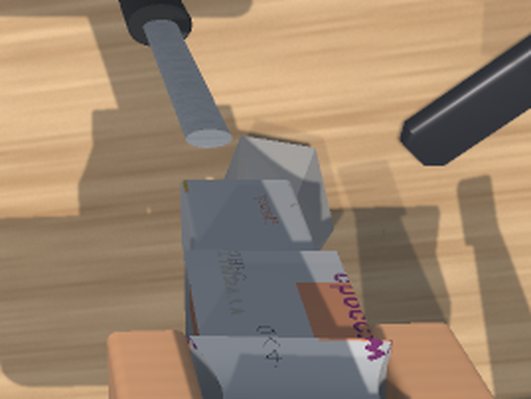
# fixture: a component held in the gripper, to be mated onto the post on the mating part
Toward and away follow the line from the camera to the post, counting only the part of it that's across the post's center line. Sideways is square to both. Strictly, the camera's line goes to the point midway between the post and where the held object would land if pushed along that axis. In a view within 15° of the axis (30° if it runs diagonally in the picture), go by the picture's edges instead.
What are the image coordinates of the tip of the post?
(209, 138)

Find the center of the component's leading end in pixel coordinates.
(235, 212)

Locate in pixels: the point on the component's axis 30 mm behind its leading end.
(279, 373)

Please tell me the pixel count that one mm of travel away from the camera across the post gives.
6.5

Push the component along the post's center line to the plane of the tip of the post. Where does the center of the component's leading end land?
(209, 152)

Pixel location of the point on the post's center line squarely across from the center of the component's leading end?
(234, 197)

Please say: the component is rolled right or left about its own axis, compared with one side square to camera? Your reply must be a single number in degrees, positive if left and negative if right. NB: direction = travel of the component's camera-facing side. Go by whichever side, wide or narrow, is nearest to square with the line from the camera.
-13.1

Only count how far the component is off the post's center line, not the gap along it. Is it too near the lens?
No

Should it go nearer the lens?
Yes

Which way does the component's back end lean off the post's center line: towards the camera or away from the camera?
away

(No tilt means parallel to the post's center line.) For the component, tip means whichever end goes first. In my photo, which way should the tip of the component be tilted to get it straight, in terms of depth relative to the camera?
Away from the camera

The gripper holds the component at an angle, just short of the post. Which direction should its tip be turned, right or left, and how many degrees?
Left, 4.2 degrees

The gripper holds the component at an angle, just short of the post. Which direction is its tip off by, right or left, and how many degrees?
Right, 4.2 degrees

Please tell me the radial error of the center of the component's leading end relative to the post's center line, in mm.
2 mm
